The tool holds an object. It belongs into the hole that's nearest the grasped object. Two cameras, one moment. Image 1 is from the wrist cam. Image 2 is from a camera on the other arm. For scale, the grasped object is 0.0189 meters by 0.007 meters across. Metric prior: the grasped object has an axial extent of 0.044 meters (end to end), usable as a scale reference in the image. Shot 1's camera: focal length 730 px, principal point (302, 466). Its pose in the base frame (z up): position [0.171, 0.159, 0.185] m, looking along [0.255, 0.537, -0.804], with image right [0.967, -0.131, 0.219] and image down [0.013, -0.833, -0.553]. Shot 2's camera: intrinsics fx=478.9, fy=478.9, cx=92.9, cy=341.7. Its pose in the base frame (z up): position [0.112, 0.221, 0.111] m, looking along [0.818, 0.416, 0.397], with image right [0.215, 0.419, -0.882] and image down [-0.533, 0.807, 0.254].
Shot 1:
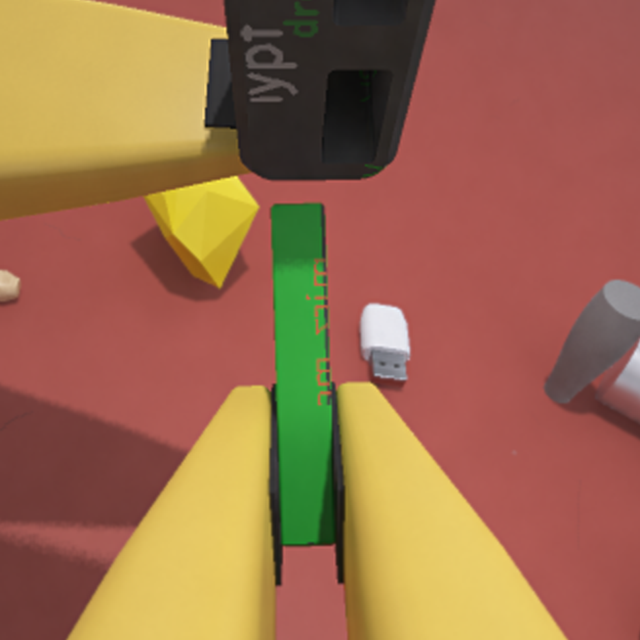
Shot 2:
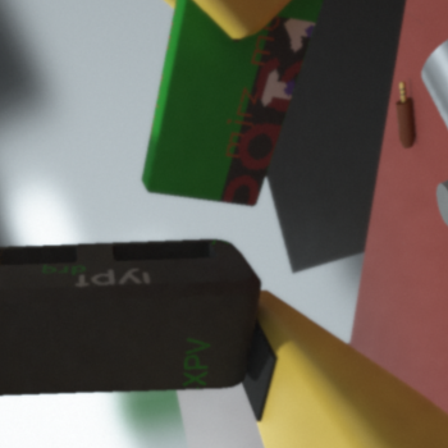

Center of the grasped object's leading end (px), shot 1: (298, 226)
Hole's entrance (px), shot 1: (353, 121)
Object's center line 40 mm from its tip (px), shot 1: (307, 512)
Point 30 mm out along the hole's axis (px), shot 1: (363, 328)
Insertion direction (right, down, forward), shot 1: [-0.03, -0.98, 0.17]
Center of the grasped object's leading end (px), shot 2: (197, 194)
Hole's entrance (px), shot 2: (163, 251)
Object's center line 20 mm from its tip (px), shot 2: (232, 59)
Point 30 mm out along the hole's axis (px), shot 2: (171, 79)
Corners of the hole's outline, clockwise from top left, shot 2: (111, 245), (209, 241), (218, 257), (113, 261)
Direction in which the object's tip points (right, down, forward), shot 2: [-0.14, 0.84, 0.53]
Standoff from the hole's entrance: 13.2 mm
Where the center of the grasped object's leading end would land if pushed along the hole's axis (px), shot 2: (191, 266)
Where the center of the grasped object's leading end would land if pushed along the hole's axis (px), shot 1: (295, 140)
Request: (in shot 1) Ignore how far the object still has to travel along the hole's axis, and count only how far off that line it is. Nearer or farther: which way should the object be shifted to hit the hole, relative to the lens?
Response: Nearer
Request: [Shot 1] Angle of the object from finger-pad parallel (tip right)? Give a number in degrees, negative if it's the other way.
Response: 0
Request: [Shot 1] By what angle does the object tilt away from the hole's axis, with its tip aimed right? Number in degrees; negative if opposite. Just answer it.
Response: 1
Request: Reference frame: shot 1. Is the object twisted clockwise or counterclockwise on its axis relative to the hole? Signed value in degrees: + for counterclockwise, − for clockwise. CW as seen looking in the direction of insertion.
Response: 2
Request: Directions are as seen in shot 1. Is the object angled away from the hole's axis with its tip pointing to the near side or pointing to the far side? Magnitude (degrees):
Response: Near side, 10 deg
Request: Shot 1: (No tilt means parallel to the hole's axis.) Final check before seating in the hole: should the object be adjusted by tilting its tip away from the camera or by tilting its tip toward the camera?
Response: It should be adjusted by tilting its tip 10° away from the camera.
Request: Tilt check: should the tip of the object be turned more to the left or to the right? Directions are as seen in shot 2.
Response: right
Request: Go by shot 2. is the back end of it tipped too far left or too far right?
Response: right
